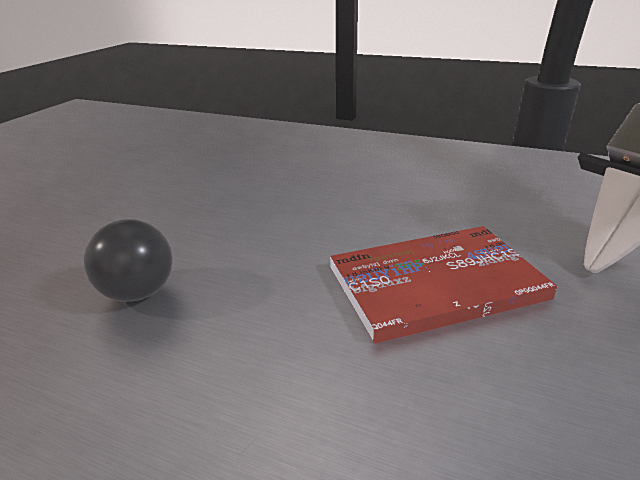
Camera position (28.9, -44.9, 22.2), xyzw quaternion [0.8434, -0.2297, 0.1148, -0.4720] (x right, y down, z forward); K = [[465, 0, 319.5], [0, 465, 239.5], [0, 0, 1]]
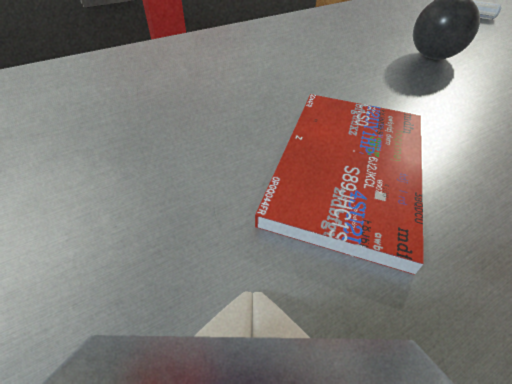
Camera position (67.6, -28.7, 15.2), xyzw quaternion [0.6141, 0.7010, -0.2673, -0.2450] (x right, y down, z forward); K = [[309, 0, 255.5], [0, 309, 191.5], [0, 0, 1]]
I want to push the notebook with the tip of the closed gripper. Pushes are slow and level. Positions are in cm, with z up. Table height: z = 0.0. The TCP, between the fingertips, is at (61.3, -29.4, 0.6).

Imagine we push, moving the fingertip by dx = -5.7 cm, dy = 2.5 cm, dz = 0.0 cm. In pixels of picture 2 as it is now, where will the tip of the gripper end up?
(305, 213)

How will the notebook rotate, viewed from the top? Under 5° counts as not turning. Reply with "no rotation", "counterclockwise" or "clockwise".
no rotation

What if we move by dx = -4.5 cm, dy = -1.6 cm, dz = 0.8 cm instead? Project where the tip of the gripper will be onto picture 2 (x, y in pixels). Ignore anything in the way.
(234, 212)

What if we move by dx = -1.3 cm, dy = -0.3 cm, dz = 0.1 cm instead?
(250, 272)

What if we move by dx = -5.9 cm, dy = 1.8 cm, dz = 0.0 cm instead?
(293, 210)
